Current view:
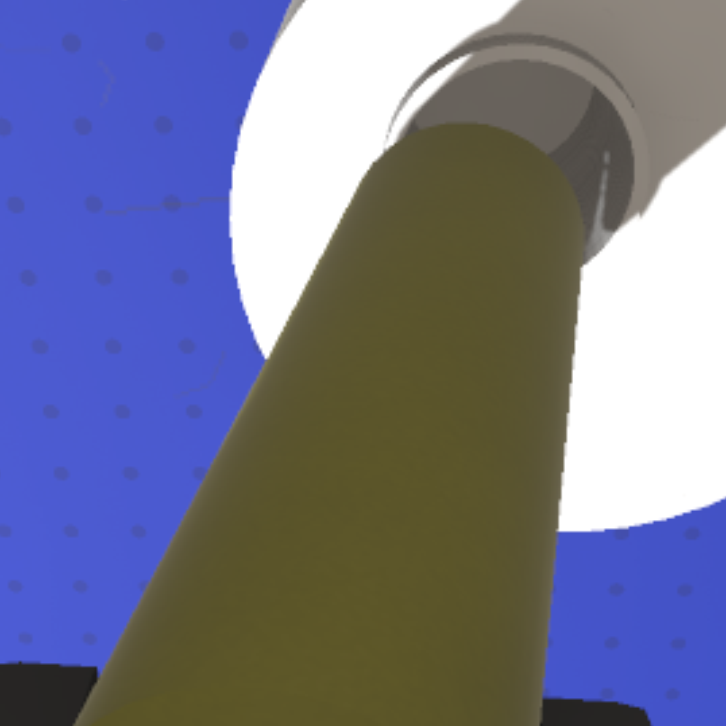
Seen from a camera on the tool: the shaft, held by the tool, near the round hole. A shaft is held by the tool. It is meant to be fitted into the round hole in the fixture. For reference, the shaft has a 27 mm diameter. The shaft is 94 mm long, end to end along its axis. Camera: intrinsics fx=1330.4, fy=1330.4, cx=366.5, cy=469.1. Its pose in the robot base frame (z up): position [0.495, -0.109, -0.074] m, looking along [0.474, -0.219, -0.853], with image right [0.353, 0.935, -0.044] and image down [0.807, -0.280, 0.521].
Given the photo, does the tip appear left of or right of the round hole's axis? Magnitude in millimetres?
6 mm left
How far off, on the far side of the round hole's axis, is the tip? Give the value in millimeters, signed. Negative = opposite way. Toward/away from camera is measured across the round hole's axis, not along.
+3
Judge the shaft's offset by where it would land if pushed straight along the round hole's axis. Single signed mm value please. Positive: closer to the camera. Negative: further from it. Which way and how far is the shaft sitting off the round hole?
-3
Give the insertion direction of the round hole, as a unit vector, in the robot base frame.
[0.00, 0.00, -1.00]
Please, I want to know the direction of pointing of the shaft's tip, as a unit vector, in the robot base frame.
[0.04, 0.12, -0.99]
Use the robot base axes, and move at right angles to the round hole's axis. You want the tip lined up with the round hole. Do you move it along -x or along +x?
-x
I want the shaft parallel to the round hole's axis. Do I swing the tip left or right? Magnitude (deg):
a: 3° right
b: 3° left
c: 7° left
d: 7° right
c
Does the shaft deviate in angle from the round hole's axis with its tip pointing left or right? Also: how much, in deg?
7° right
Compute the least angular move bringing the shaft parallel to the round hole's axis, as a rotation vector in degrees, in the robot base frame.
[-7, 2, 0]
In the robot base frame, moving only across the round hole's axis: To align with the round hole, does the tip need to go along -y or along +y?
+y
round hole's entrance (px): (514, 179)
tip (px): (464, 239)
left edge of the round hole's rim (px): (396, 194)
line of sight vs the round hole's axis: 19°
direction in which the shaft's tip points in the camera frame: [0.17, -0.52, 0.84]
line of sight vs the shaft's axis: 22°
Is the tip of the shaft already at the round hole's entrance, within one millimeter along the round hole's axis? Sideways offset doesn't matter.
no
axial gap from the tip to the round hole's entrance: 8 mm
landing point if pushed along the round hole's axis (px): (463, 213)
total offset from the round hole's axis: 7 mm
